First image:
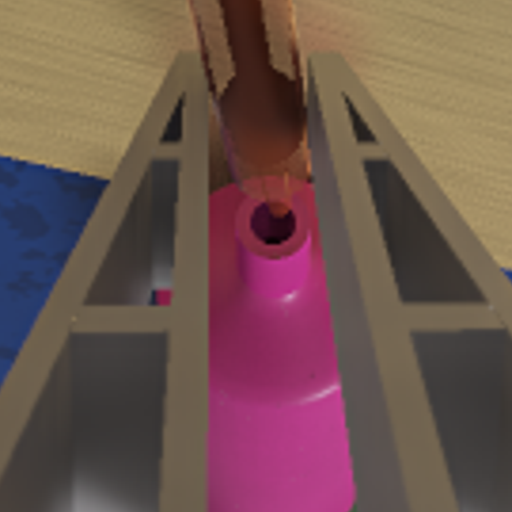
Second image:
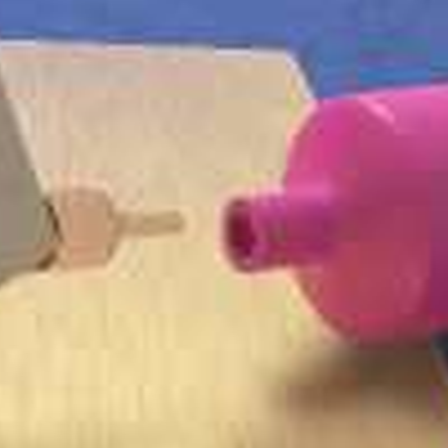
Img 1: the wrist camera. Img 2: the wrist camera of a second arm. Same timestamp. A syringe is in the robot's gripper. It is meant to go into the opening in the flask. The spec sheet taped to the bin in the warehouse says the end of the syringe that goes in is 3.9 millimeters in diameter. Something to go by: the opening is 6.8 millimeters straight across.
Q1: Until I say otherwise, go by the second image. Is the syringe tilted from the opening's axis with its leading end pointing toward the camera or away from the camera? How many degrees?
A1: away, 7°
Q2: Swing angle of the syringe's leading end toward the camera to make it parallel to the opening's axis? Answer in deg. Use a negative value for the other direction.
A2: 7
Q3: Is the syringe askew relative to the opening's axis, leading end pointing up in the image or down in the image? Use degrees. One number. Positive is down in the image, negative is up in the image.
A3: 3
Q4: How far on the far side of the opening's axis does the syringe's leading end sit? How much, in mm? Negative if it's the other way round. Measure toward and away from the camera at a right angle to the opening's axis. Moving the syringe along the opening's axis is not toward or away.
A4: 0
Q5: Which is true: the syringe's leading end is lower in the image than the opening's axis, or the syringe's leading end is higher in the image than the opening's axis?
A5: higher
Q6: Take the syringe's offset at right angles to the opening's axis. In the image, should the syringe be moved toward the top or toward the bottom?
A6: Bottom
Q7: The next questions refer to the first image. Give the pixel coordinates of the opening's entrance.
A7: (273, 222)
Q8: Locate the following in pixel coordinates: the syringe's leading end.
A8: (279, 205)
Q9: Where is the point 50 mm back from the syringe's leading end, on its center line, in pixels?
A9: (241, 9)
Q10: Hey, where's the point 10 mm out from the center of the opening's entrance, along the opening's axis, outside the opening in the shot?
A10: (273, 187)
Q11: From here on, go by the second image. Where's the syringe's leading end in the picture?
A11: (177, 222)
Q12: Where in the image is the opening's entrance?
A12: (241, 235)
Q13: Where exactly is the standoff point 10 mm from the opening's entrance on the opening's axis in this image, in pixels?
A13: (182, 244)
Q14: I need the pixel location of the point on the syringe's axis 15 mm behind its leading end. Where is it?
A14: (89, 229)
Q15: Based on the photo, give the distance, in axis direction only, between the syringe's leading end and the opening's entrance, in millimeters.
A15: 11 mm
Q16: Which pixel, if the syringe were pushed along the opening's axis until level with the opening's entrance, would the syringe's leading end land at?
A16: (240, 214)
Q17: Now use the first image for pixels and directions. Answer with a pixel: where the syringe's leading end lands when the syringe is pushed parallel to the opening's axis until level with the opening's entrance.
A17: (279, 242)
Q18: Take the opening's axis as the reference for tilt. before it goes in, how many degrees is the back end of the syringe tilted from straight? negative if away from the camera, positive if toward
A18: +5°
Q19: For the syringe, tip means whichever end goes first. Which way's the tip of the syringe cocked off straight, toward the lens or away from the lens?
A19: Away
